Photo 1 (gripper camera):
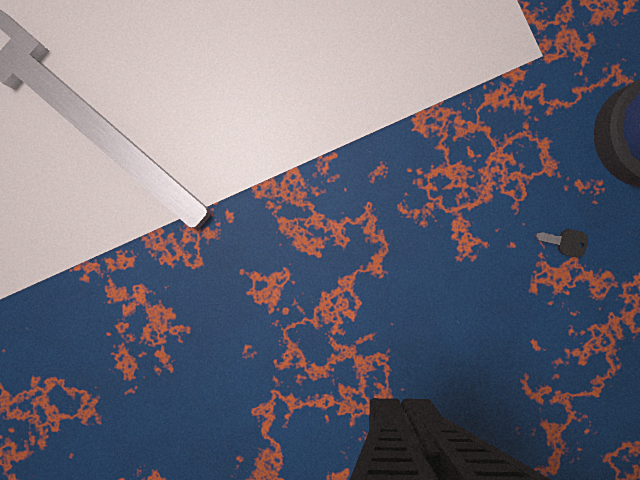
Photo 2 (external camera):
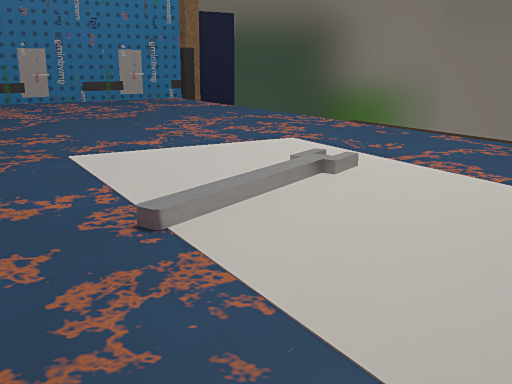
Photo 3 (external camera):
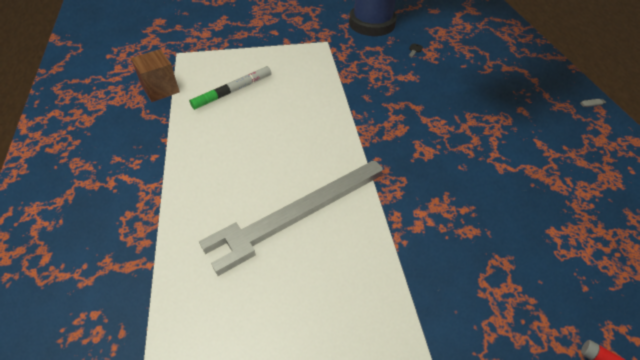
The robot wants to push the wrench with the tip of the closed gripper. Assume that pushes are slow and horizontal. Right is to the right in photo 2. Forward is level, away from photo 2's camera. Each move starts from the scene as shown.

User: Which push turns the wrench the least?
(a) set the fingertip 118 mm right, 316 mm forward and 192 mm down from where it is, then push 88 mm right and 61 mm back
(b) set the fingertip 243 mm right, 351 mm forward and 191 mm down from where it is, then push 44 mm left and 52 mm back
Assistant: (b)

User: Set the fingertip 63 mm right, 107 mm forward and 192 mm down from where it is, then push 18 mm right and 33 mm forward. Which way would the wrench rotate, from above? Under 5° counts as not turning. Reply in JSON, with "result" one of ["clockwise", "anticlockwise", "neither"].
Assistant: {"result": "neither"}
